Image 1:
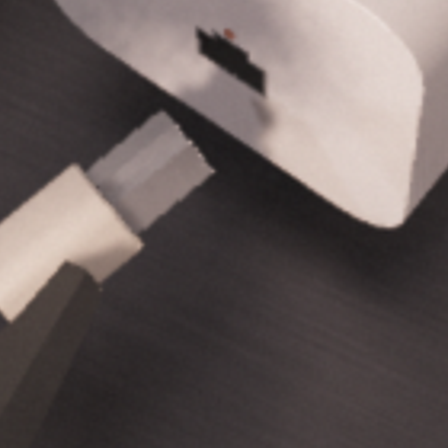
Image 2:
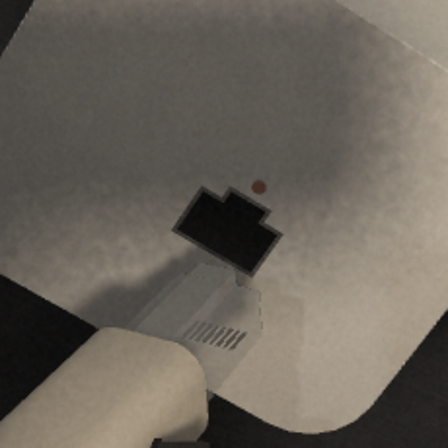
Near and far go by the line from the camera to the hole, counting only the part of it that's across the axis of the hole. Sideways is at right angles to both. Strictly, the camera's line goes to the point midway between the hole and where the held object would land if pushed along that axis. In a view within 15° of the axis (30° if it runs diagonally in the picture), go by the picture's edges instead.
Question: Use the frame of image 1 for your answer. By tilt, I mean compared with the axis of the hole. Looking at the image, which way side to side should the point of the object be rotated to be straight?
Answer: Left

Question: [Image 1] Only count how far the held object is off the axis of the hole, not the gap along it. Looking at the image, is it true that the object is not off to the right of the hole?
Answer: No

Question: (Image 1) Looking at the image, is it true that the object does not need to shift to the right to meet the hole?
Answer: Yes

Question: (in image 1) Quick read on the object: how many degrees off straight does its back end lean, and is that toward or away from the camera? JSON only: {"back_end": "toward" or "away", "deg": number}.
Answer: {"back_end": "away", "deg": 17}
